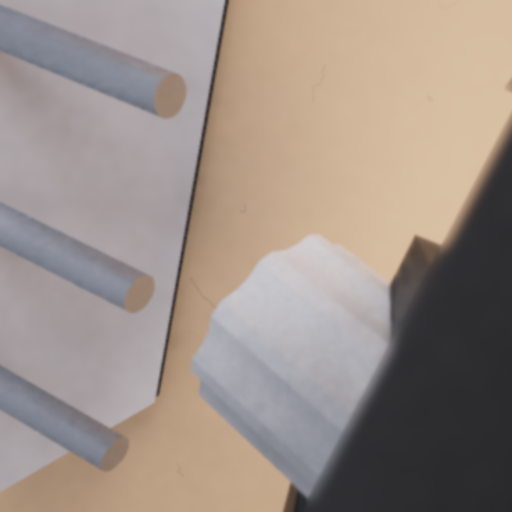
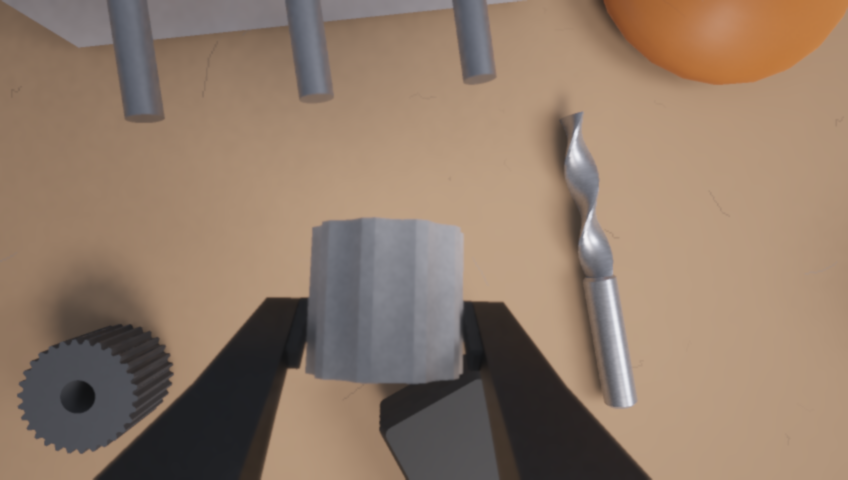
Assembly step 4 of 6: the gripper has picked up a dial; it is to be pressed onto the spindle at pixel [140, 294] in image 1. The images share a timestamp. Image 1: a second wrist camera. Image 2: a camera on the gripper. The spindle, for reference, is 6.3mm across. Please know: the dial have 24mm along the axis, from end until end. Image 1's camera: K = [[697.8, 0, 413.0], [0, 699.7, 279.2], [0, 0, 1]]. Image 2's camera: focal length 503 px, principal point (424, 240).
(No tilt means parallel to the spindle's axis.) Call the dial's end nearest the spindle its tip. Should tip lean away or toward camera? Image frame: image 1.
toward
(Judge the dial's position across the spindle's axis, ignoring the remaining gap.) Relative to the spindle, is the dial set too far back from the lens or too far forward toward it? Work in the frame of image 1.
Too far forward toward the lens, 10.1 mm.
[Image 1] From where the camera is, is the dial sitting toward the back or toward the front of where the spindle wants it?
front
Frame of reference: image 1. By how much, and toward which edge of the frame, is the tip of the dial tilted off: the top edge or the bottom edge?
13° toward the top edge
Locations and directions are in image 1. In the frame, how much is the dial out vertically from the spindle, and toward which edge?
5.0 mm, toward the top edge
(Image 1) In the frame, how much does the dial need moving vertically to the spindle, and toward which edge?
5.0 mm, toward the bottom edge
